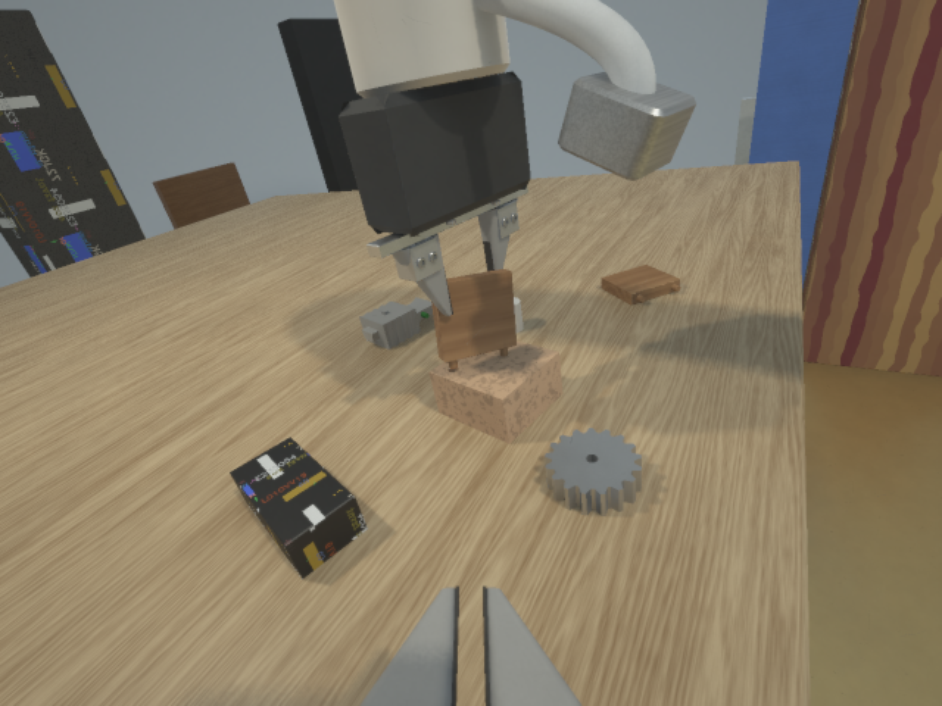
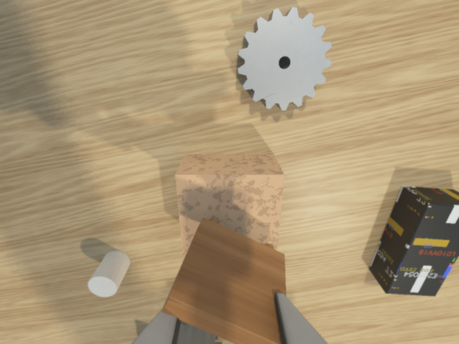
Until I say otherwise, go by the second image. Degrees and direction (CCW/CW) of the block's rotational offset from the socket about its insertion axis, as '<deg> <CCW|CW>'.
24 CW
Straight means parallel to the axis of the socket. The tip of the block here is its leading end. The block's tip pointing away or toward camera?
toward
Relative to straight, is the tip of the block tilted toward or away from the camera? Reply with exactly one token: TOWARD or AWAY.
TOWARD
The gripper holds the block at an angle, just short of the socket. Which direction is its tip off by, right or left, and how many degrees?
Right, 10 degrees
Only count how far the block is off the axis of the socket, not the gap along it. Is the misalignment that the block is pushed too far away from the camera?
No
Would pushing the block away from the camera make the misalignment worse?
No
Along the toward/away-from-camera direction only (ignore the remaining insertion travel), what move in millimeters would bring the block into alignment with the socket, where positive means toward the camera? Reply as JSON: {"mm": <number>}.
{"mm": -11.6}
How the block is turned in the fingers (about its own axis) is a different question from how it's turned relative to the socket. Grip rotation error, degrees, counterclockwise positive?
-23°
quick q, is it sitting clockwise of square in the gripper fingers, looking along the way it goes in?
yes
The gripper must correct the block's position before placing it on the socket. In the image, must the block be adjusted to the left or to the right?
To the left
